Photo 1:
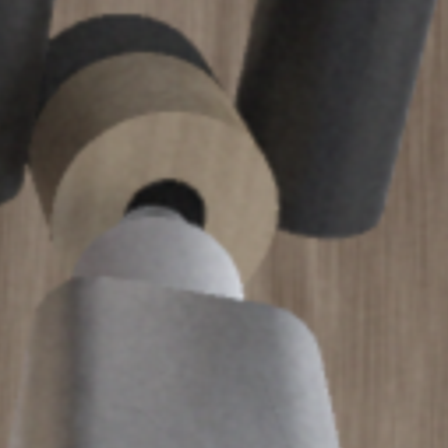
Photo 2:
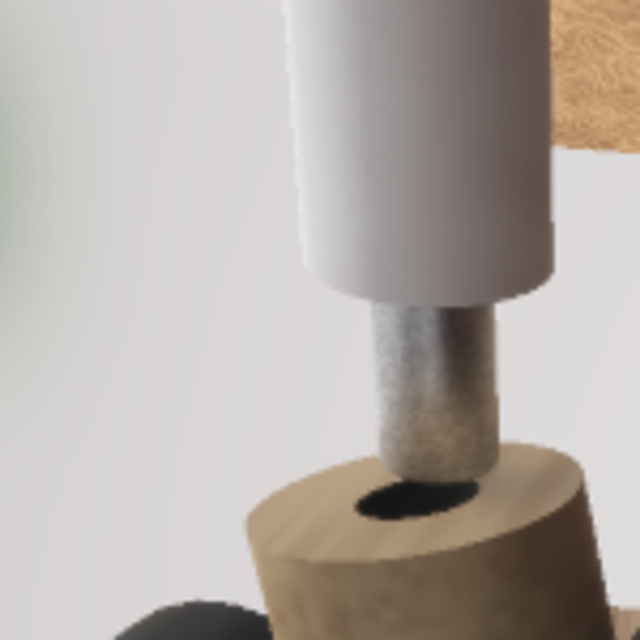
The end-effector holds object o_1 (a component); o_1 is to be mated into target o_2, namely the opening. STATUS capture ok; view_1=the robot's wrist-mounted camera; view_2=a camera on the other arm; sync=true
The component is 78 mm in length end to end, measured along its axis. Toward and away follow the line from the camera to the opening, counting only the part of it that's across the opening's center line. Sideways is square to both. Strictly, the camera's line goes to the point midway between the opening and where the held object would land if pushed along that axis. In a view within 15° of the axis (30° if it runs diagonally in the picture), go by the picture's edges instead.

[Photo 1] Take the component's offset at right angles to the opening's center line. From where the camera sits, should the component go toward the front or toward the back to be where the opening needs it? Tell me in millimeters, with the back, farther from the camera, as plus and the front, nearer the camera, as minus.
-0.8 mm

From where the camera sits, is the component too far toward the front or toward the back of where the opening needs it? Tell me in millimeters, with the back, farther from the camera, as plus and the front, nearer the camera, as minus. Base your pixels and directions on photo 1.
+0.8 mm

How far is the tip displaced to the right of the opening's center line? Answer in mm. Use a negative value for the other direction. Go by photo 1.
-1.7

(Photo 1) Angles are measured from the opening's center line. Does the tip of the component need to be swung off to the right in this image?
No.

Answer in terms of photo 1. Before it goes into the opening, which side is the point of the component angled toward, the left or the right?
It's angled toward the right.

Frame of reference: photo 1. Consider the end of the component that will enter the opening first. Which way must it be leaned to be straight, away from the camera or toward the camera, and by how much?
Toward the camera, 10°

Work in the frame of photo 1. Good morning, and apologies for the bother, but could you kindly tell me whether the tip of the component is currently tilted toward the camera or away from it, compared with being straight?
Away
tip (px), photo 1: (152, 243)
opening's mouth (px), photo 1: (165, 217)
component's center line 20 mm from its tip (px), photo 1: (156, 345)
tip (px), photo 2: (440, 459)
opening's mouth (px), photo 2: (418, 497)
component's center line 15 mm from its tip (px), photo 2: (428, 198)
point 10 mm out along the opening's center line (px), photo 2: (377, 320)
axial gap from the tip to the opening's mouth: 1.6 mm
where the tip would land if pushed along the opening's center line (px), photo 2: (445, 485)
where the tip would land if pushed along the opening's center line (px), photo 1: (148, 235)
